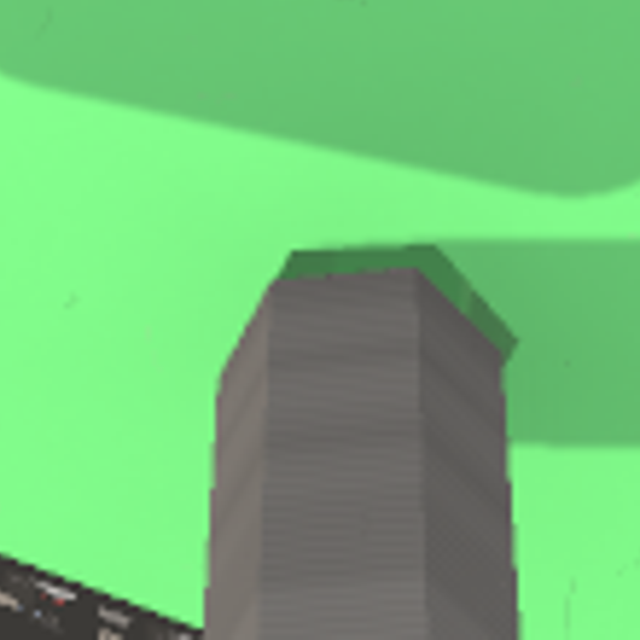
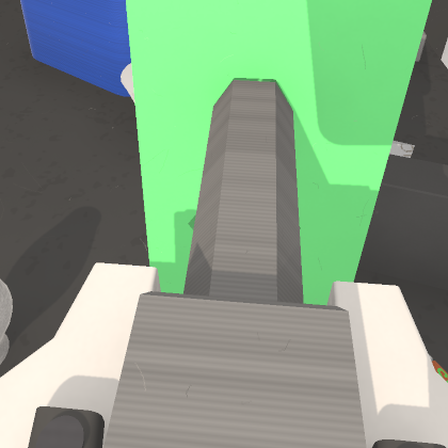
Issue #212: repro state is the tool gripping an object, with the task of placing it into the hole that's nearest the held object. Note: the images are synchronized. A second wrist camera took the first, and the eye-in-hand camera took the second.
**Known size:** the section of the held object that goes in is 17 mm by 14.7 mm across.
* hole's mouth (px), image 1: (376, 347)
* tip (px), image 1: (359, 352)
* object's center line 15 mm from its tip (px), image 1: (359, 576)
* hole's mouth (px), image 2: (252, 107)
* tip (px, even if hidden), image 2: (253, 106)
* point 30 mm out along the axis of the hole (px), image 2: (256, 215)
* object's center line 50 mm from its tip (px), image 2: (239, 356)
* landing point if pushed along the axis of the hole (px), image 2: (253, 103)
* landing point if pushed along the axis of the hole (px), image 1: (360, 341)

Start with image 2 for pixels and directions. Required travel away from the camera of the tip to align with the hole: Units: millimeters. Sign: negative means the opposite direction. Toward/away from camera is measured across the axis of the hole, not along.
+1.0

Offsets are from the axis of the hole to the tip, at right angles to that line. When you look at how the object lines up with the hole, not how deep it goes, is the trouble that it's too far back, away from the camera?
No

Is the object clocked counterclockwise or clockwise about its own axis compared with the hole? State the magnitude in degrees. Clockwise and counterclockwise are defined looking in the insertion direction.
counterclockwise, 1 degree

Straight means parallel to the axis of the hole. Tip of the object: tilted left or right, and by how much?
Right by 3°

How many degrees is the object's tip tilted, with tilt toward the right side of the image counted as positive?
3°

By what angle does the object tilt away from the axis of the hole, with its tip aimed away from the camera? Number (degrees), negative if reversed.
-4

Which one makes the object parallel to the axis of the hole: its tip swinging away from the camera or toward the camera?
away

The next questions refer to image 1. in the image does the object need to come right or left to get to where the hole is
right
